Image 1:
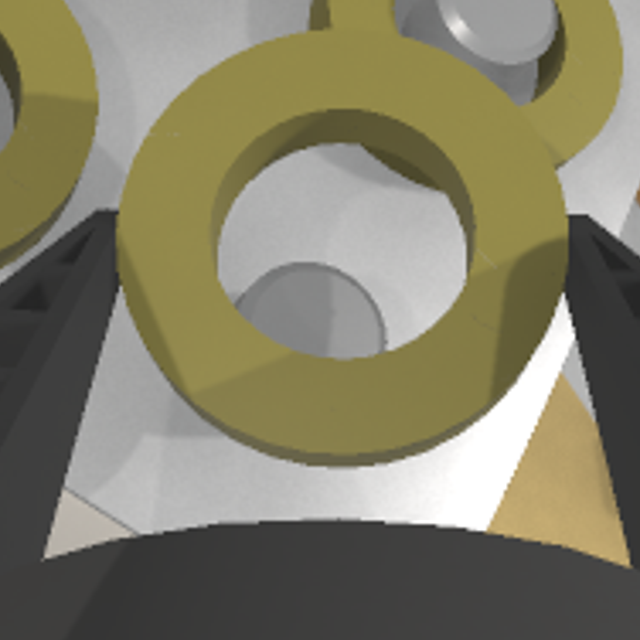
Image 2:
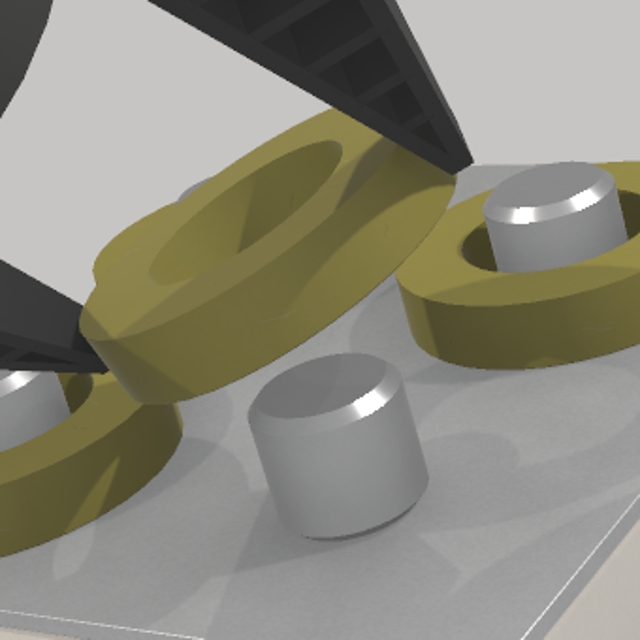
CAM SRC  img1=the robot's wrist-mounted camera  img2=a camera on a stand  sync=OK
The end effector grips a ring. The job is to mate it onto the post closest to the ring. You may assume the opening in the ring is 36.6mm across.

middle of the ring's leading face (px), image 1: (342, 257)
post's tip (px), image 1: (316, 333)
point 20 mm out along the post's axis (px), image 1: (359, 298)
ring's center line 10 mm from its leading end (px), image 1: (342, 236)
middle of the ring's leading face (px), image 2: (291, 275)
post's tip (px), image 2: (321, 384)
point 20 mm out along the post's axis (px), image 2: (287, 270)
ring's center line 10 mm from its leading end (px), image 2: (255, 225)
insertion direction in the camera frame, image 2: [0.23, 0.91, 0.34]
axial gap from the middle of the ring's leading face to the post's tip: 16.2 mm
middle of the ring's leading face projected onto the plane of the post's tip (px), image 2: (317, 366)
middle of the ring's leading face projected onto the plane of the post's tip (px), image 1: (308, 288)
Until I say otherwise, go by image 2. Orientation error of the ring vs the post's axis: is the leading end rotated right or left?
right
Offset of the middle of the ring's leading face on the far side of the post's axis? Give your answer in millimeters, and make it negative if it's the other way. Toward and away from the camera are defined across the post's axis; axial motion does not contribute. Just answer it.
7.3
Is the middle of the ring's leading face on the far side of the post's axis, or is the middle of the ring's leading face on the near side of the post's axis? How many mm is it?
7.3 mm to the far side
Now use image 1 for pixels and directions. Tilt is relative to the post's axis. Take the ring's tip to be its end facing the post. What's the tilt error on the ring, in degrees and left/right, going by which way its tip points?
19° right
